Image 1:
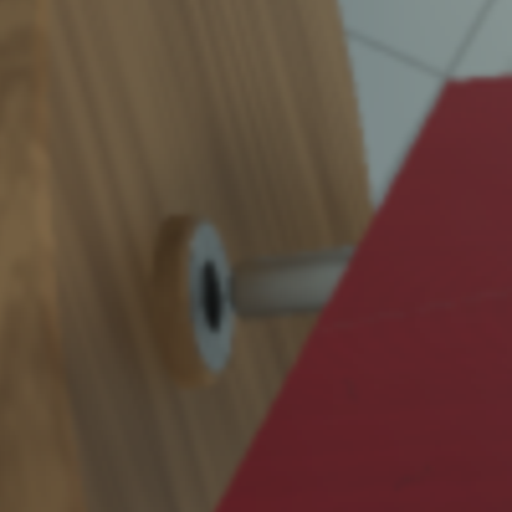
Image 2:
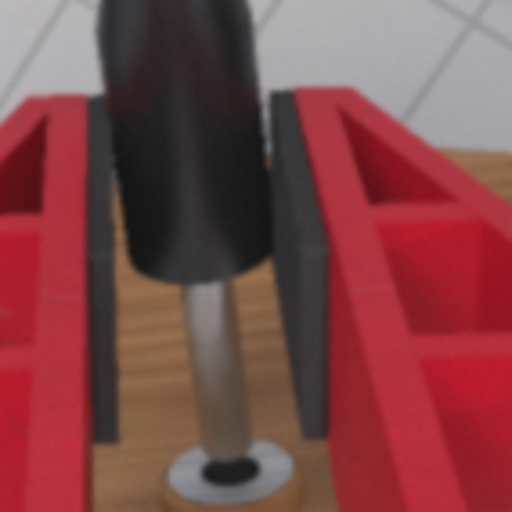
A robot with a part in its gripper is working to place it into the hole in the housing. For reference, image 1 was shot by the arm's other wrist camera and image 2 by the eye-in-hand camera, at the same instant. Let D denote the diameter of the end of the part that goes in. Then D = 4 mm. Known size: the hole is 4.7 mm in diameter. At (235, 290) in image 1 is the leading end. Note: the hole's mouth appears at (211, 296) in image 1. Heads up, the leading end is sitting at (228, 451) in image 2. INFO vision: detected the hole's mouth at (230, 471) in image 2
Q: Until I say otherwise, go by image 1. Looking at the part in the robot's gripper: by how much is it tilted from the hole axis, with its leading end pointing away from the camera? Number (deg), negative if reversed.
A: +5
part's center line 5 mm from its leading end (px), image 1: (306, 282)
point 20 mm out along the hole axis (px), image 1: (504, 249)
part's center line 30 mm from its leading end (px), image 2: (182, 97)
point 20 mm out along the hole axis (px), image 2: (203, 231)
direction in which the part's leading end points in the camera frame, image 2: [0.13, 0.88, 0.45]
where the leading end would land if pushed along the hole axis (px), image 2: (230, 470)
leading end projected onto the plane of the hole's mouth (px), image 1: (211, 294)
